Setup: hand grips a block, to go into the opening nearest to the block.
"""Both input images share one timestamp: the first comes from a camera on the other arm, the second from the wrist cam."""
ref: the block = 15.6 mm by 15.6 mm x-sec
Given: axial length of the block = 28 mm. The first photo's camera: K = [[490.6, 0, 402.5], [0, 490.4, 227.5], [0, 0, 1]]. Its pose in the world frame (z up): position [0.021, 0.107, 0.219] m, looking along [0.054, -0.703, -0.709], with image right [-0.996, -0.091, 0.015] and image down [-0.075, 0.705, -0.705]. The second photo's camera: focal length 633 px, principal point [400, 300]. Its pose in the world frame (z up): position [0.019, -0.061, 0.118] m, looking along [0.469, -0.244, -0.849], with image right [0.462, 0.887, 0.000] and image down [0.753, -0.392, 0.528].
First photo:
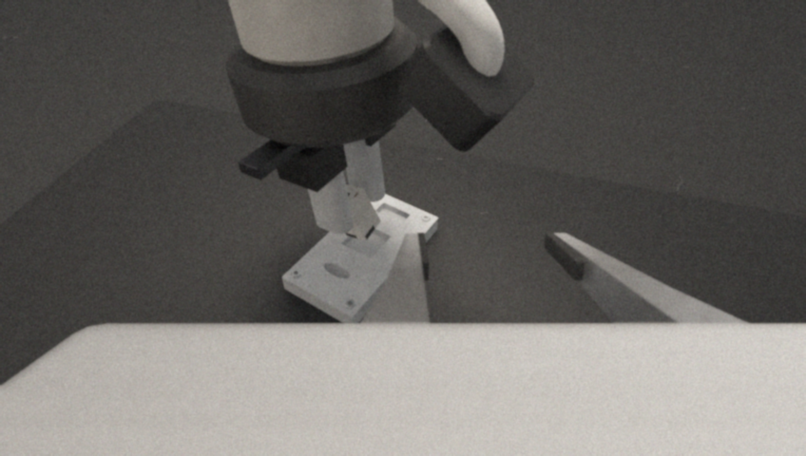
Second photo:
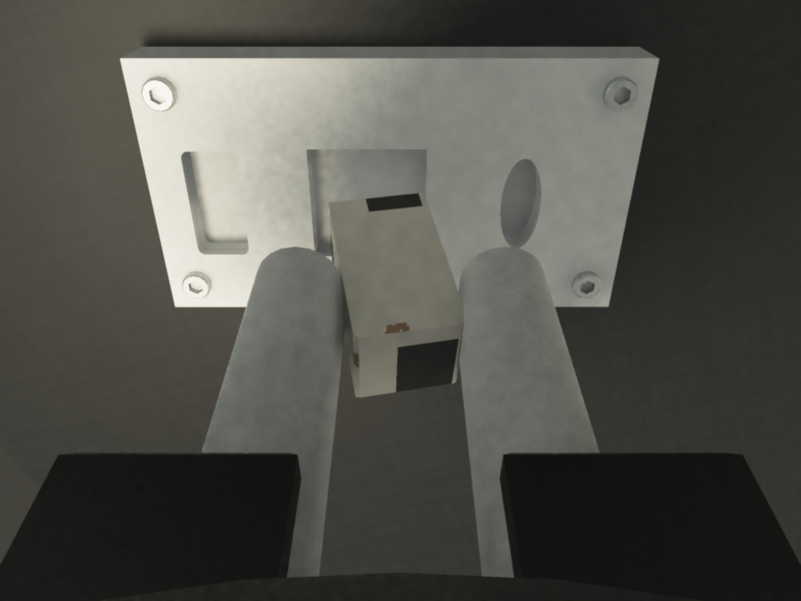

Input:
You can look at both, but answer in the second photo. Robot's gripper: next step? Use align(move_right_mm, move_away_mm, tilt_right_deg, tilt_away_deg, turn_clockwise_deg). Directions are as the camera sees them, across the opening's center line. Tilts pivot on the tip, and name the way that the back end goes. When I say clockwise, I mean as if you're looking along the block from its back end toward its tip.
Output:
align(-1.7, 0.0, -13, -16, 0)
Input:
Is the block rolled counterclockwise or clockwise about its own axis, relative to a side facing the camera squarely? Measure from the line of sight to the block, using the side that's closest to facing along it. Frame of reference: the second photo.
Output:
clockwise
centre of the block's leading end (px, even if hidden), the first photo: [363, 229]
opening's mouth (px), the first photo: [366, 239]
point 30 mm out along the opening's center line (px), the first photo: [364, 201]
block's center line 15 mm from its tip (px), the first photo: [353, 211]
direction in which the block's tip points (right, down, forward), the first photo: [0.33, 0.66, 0.68]
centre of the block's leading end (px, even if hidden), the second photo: [375, 231]
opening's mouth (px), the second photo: [368, 205]
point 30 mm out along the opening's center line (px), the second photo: [359, 289]
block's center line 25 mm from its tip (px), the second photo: [405, 346]
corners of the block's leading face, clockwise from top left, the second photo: [331, 202], [419, 193], [415, 256], [335, 265]
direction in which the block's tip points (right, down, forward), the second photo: [-0.20, -0.74, 0.65]
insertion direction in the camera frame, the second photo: [0.00, -0.53, 0.85]
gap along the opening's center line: 10.5 mm
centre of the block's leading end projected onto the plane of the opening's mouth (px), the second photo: [377, 206]
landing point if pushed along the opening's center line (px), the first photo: [364, 241]
